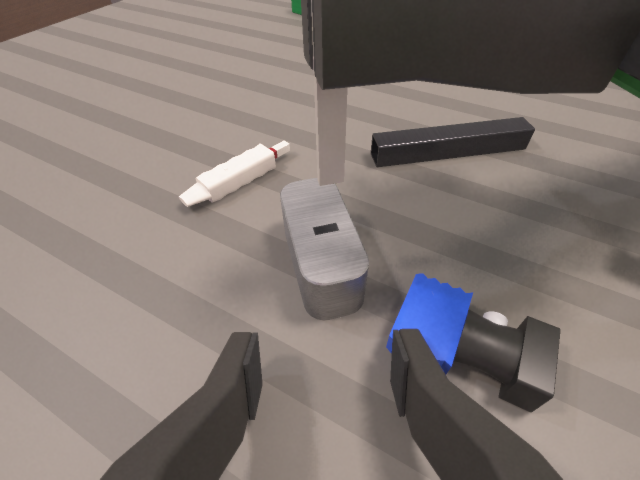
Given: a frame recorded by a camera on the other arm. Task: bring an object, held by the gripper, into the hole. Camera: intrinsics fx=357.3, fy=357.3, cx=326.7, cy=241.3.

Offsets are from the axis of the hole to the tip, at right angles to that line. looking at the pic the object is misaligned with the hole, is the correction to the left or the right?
to the left
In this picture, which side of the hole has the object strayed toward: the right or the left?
It has strayed toward the right.
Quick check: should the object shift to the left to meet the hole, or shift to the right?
It should shift to the left.
